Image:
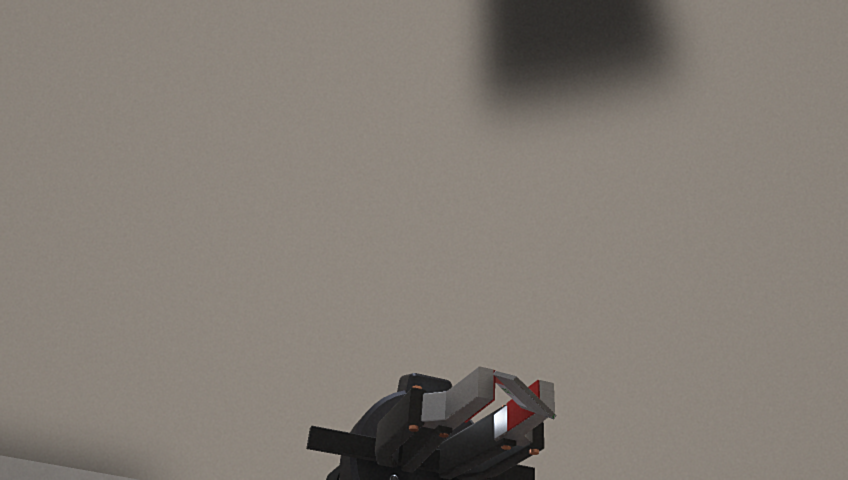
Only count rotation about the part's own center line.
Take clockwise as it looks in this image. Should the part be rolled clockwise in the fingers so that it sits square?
no
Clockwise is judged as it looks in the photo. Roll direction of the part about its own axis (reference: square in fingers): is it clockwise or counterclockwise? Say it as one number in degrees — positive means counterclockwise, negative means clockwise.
-30
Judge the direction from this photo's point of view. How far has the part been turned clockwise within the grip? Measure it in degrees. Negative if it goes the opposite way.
30
